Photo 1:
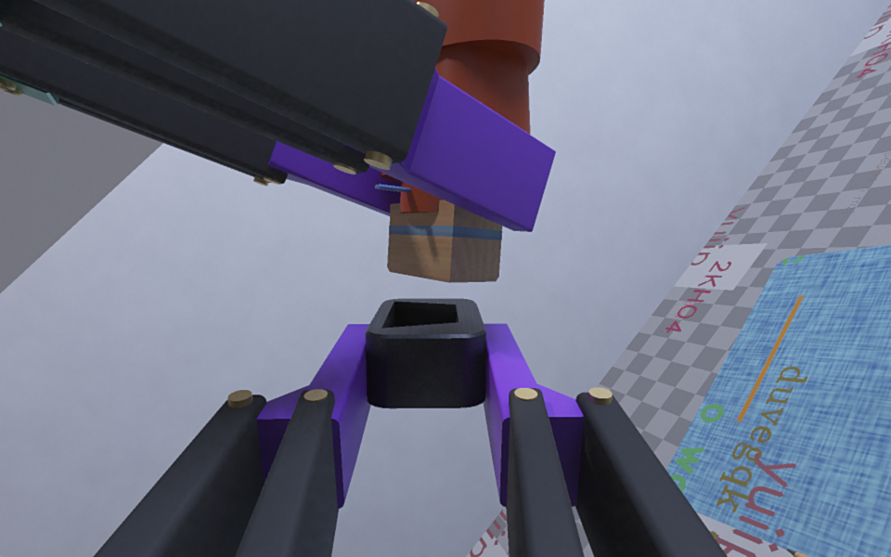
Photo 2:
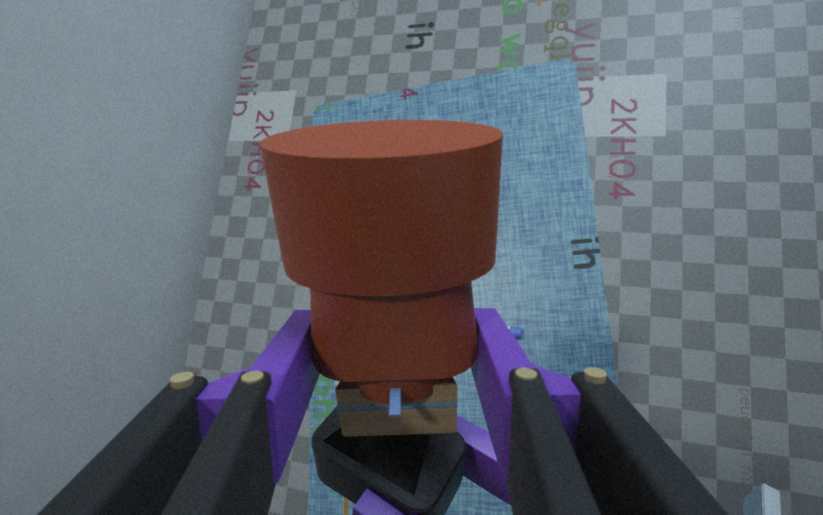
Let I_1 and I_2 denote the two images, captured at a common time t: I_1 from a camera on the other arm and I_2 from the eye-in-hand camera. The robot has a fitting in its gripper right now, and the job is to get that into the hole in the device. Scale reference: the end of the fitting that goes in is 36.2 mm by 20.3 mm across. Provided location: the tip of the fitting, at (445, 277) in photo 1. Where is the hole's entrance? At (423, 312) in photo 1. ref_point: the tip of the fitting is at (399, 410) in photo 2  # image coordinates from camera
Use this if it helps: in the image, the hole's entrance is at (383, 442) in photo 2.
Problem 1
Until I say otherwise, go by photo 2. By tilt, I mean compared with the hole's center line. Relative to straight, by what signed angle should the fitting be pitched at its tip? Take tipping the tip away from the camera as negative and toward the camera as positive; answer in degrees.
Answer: -5.8°

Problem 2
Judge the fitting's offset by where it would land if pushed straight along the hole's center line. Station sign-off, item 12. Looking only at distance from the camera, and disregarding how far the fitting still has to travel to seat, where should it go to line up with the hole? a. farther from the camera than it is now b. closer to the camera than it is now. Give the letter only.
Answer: b

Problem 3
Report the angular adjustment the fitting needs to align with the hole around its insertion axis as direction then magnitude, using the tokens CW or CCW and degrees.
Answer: CW 31.6

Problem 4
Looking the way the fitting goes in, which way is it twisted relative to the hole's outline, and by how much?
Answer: Counterclockwise, 31.6°

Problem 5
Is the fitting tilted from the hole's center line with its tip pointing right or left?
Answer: right

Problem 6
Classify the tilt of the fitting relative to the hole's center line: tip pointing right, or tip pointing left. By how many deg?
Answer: right, 1.8°

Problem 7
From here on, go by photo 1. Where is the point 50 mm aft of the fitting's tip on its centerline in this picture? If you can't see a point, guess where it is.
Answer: (456, 103)

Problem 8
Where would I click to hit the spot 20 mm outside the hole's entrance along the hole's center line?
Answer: (422, 246)

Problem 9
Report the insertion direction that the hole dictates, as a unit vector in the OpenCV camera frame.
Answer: [0.00, 0.99, 0.14]

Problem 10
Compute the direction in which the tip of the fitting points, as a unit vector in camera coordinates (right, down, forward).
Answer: [-0.06, 1.00, 0.06]

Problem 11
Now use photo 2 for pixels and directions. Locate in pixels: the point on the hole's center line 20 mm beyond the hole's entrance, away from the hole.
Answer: (381, 405)

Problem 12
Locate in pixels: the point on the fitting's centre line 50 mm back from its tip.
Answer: (391, 286)

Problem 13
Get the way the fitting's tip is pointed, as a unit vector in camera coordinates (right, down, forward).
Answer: [0.03, 0.88, 0.48]

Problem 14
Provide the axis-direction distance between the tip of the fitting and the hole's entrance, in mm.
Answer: 11.1 mm

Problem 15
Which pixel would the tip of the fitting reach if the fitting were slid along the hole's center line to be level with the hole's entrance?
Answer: (400, 430)

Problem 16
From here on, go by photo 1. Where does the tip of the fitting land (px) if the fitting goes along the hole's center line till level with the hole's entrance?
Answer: (445, 314)
